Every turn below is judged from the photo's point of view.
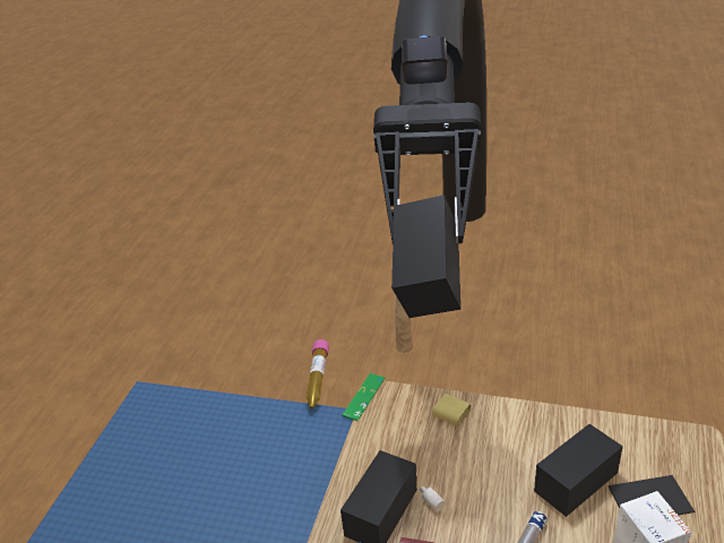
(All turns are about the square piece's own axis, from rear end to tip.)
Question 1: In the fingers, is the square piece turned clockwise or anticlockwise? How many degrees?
Anticlockwise, 16 deg

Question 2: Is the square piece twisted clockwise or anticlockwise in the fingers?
Anticlockwise
